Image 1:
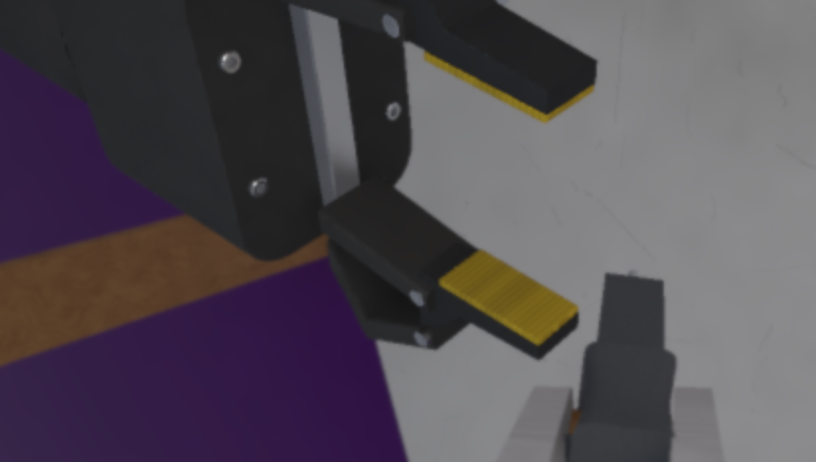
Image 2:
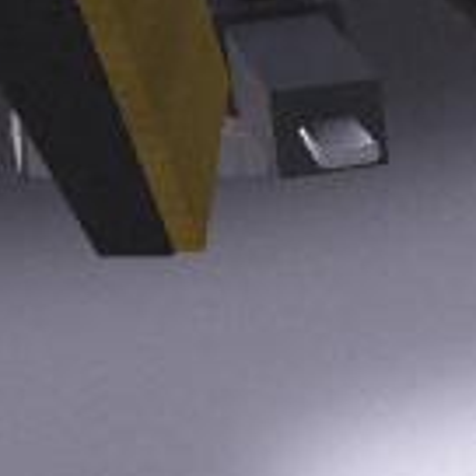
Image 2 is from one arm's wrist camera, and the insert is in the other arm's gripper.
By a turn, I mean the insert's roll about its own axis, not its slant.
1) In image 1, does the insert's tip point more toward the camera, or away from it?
away

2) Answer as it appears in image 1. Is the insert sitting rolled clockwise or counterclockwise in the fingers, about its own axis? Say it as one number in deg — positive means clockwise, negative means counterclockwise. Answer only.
9

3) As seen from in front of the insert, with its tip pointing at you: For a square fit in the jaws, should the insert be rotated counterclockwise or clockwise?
clockwise

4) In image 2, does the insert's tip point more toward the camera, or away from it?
toward
